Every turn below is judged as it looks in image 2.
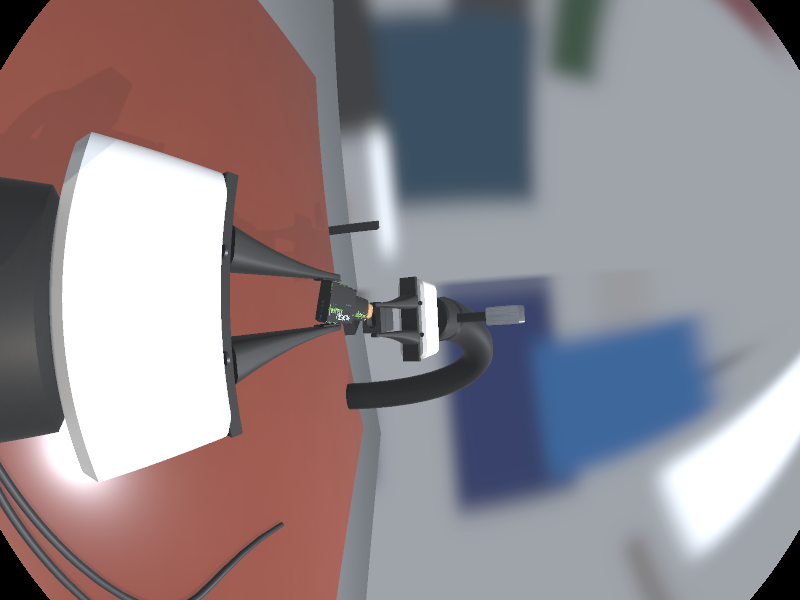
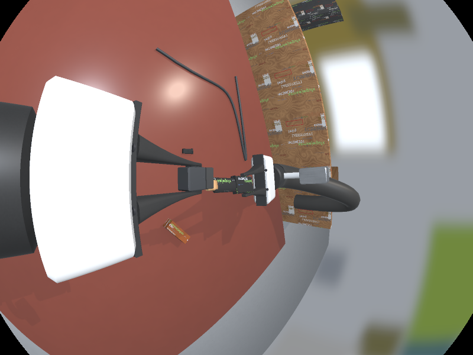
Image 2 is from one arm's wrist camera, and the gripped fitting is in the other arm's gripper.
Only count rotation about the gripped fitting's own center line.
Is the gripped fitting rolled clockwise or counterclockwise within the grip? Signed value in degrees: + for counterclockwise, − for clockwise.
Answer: +8
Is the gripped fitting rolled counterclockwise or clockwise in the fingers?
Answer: counterclockwise
